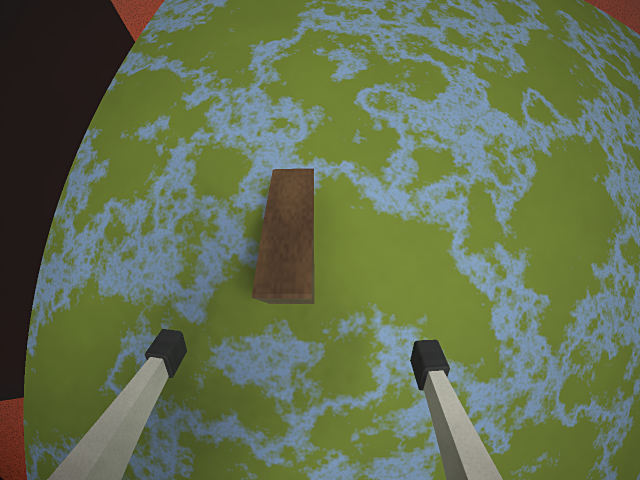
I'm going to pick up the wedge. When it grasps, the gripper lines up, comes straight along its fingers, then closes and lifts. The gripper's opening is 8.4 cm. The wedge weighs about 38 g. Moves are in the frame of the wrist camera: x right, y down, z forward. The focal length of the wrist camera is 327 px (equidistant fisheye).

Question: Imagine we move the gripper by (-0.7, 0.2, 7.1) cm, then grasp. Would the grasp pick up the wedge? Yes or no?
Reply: No
